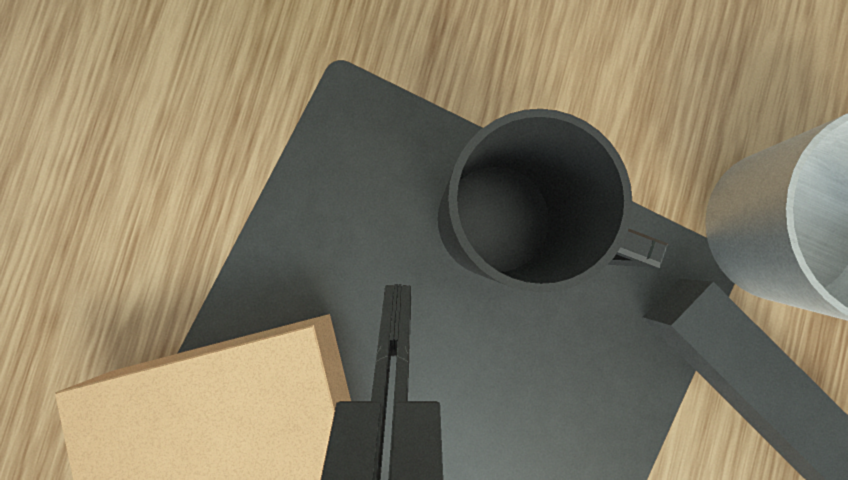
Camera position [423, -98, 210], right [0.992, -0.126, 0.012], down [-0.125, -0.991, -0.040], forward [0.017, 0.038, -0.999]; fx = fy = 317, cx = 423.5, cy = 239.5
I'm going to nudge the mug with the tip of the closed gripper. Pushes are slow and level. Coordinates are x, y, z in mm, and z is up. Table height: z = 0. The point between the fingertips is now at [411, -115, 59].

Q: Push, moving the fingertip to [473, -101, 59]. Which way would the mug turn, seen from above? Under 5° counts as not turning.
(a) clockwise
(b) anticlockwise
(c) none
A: b

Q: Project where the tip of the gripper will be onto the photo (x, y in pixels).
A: [524, 245]

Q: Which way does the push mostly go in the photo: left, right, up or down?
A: right
